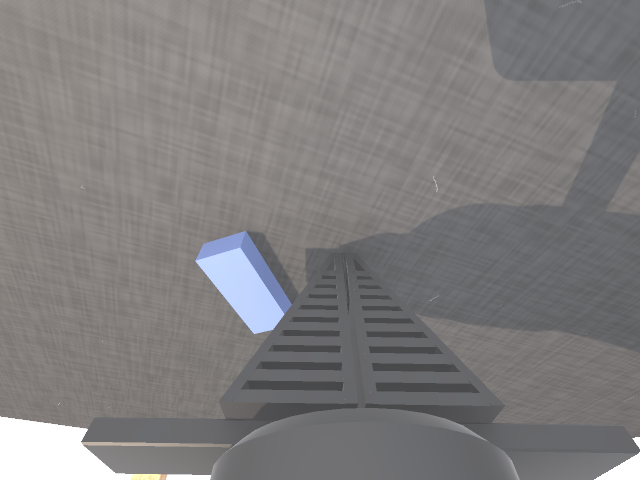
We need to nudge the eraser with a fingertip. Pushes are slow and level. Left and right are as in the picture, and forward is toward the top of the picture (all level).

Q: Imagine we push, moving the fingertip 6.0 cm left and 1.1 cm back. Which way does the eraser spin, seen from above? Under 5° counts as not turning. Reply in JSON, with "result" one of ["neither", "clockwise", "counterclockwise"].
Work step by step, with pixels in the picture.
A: The push goes from (342, 263) to (210, 280).
In the picture, it goes mostly left.
The center of mass is at (250, 286).
The push's line passes above the center of mass.
Pushing left, above the center of mass, turns it counterclockwise.
Answer: {"result": "counterclockwise"}

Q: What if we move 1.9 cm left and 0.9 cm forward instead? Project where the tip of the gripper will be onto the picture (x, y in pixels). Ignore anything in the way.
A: (299, 247)
